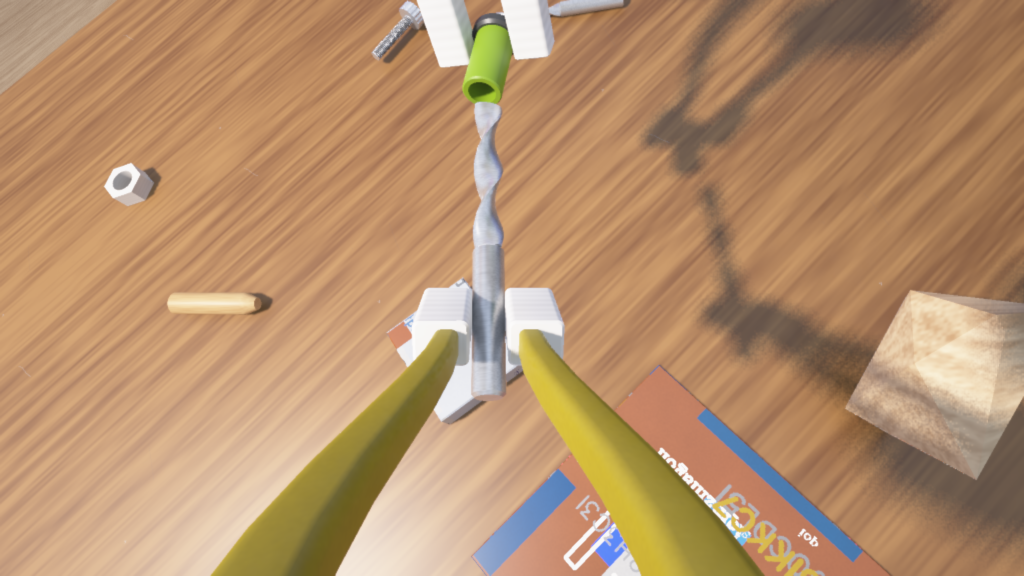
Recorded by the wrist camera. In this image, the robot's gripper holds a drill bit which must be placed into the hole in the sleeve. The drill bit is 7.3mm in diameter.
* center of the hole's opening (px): [482, 92]
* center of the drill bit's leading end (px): [488, 107]
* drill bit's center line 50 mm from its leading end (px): [488, 279]
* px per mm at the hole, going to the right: 3.6
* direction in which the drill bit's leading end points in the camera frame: [-0.02, -0.91, 0.41]
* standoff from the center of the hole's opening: 10 mm
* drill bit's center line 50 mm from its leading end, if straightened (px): [447, 275]
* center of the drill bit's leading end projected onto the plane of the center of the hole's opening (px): [495, 78]
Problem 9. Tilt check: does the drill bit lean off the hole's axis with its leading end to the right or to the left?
left
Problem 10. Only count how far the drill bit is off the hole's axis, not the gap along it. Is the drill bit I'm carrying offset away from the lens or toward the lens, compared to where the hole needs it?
It's offset toward the lens.
